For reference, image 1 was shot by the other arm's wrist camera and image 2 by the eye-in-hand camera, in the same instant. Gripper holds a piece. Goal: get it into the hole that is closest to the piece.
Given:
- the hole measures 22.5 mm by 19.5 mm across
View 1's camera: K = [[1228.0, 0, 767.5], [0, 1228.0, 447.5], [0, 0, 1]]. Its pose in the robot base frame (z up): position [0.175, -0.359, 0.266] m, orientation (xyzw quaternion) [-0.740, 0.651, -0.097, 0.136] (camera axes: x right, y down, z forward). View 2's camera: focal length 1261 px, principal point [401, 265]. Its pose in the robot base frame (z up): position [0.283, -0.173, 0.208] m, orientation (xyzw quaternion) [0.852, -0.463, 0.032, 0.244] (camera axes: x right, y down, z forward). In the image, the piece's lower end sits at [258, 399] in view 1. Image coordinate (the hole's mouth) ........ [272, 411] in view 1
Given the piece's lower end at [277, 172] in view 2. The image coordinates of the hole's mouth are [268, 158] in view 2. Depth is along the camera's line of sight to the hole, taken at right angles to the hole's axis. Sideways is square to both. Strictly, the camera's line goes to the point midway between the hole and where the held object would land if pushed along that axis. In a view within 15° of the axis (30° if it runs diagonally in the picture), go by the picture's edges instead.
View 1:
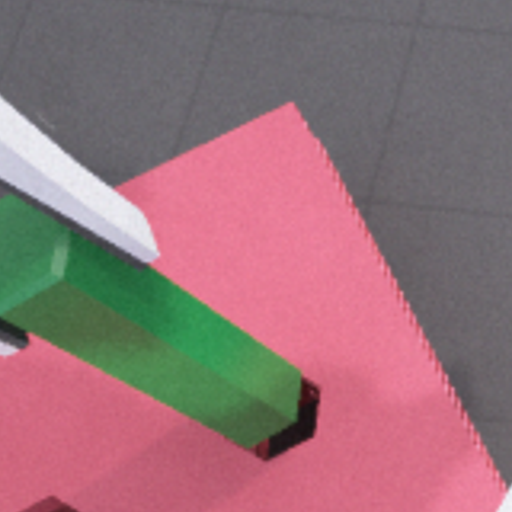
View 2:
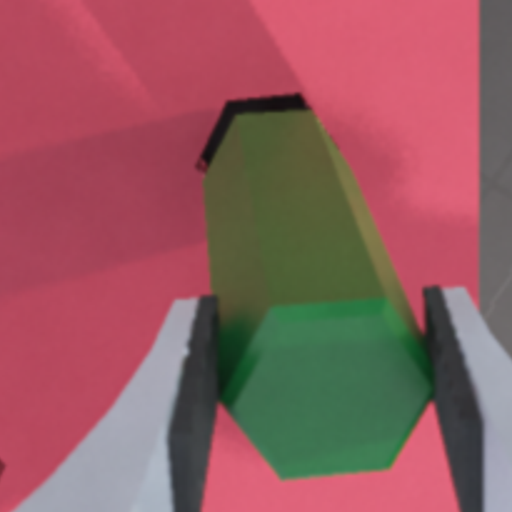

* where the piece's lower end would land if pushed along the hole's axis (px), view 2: [268, 158]
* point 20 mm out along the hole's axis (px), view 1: [230, 375]
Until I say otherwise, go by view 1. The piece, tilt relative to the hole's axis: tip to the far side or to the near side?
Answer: near side
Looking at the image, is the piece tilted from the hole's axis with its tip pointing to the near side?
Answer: yes
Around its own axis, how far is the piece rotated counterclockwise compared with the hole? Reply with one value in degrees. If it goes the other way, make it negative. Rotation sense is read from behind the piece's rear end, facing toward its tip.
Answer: -1
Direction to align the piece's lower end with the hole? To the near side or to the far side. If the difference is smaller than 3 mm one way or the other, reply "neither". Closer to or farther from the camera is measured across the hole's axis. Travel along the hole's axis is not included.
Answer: neither
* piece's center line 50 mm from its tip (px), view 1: [98, 301]
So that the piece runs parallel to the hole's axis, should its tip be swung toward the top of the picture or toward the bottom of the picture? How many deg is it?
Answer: down, 6°
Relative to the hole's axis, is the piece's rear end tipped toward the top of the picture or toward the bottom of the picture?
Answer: down
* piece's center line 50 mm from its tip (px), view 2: [311, 309]
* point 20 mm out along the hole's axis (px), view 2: [295, 202]
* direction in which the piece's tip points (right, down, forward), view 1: [0.15, 0.29, 0.95]
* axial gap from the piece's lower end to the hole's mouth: 7 mm
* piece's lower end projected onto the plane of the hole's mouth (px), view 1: [272, 411]
